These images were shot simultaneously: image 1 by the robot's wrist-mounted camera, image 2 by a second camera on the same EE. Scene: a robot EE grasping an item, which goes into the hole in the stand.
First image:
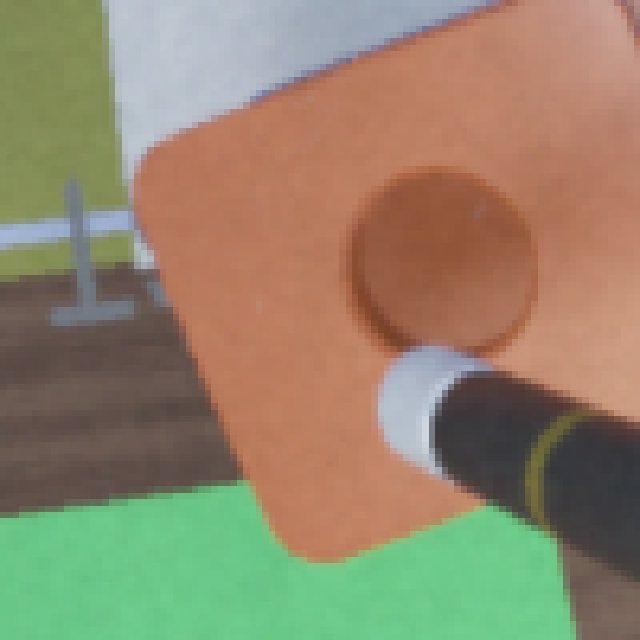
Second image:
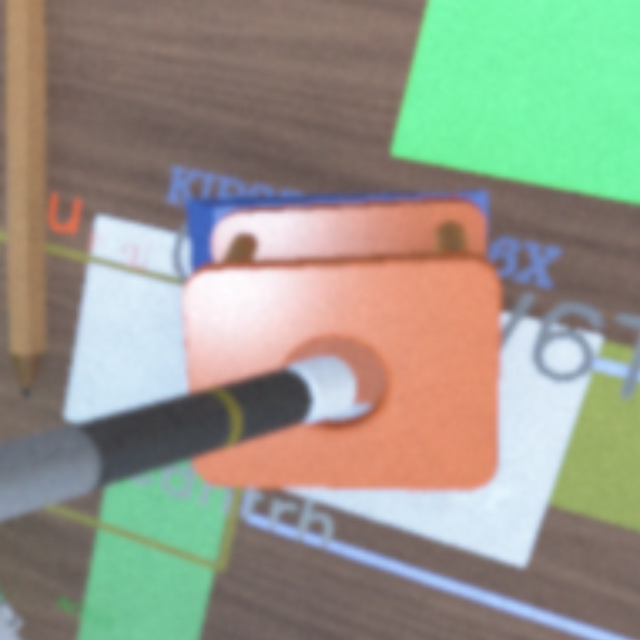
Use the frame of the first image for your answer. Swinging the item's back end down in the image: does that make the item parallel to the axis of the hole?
yes
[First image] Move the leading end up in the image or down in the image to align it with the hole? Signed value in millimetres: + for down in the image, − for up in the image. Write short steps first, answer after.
Leading end at (427, 403), hole at (438, 271)
Gap along the axis ≈ 17.4 mm
Pushed straight in, it lands at (459, 345)
Its miss has a component of 75.3 px down in the image
Scale that way ≈ 12.52 px/mm
Offset = 75.3 / 12.52 = 6.0 mm
=> -6.0
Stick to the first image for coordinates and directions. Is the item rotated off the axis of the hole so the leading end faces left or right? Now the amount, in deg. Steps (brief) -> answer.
Leading end at (427, 403)
30 mm back along its center line: (614, 490)
If it were straight, that would be at (350, 545)
The difference has a component of 258.9 px right
At about 17.04 px/mm, that's 258.9 / 17.04 = 15.2 mm
Its back end leans asin(15.2 / 30) = 30° that way, so its leading end points left
=> 30 degrees left
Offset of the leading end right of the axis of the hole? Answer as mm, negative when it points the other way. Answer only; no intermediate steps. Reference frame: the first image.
1.2
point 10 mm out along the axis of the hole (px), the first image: (418, 297)
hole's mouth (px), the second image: (333, 385)
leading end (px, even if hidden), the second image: (332, 384)
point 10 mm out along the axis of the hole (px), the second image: (330, 406)
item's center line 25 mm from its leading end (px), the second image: (222, 416)
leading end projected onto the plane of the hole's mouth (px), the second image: (337, 347)
